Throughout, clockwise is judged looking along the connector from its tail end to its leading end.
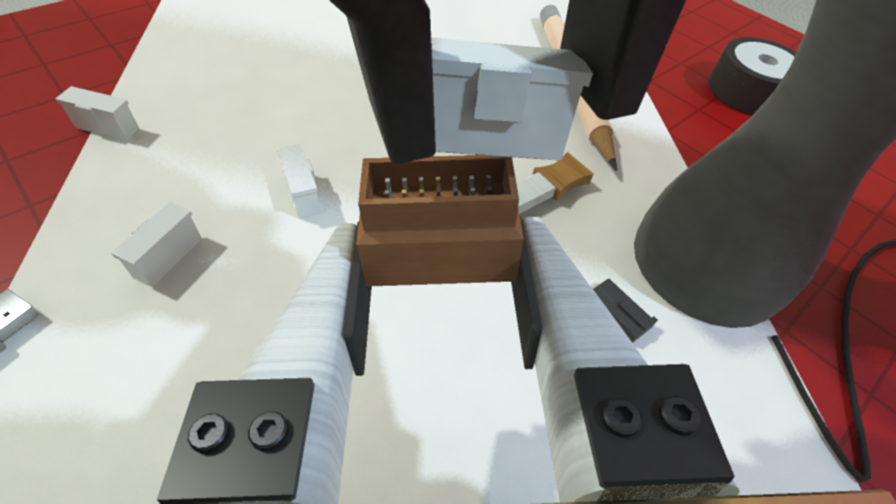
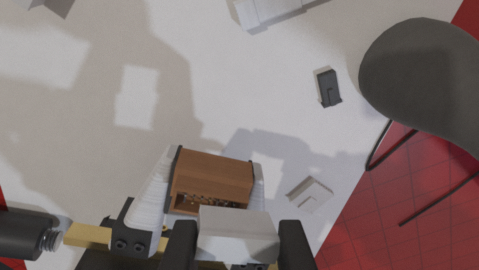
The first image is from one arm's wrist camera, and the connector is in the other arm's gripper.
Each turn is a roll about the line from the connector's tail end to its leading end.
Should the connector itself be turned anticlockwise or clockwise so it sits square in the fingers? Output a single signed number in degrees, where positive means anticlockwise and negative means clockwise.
14
